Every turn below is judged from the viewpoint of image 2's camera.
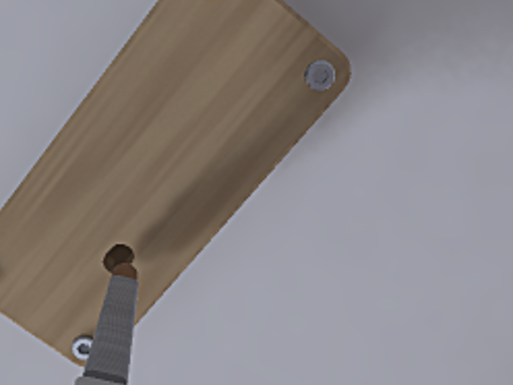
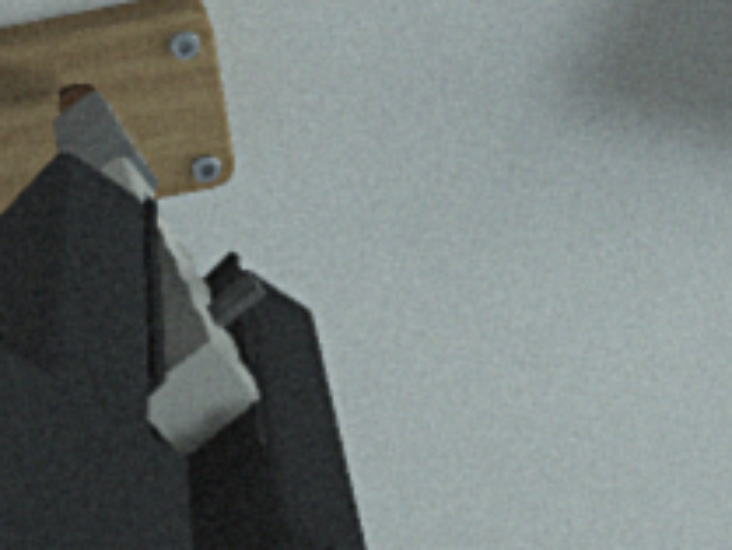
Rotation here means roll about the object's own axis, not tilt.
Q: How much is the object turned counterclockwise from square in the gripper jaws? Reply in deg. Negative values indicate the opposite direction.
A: -17

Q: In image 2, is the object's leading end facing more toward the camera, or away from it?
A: Away

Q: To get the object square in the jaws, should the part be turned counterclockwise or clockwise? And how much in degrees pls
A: 17° counterclockwise
